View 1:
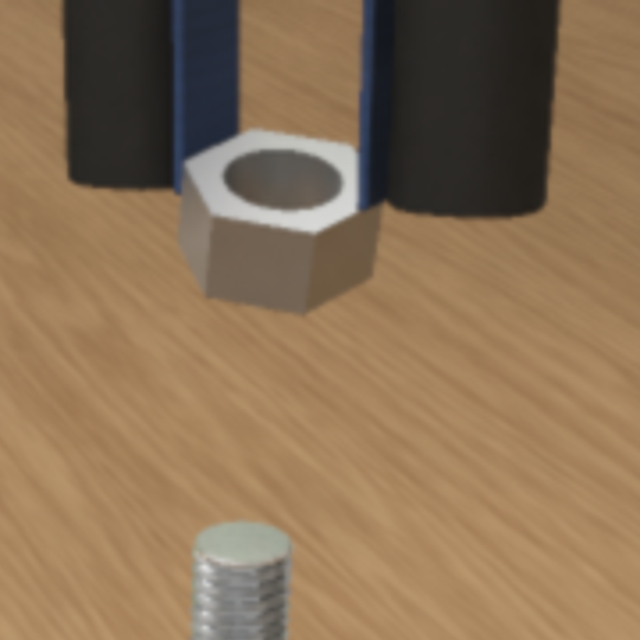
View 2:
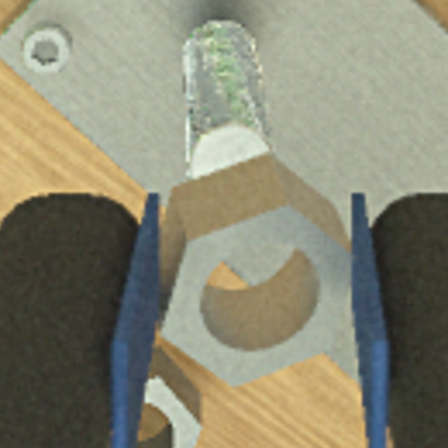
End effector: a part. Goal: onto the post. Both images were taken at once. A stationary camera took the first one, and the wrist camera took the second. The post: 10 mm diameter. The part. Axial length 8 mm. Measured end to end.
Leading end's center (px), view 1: [273, 263]
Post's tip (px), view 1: [243, 541]
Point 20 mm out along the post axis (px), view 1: [250, 344]
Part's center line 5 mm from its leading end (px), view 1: [279, 214]
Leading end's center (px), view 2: [241, 238]
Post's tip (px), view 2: [231, 166]
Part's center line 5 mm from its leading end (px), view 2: [252, 272]
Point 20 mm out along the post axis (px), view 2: [240, 252]
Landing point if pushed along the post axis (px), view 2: [229, 127]
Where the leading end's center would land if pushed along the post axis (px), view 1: [262, 524]
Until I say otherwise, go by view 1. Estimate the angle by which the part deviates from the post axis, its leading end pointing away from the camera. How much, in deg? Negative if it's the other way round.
+13
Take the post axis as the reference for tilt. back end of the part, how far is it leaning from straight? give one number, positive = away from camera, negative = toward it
-13°
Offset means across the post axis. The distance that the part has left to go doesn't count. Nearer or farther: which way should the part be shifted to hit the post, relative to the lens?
Nearer
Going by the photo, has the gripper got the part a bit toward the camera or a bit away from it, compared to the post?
A bit away from the camera, 4 mm.
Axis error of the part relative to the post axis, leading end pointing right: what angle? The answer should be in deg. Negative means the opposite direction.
-4
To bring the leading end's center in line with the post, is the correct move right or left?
Left
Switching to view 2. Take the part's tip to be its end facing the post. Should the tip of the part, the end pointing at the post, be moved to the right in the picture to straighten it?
Yes
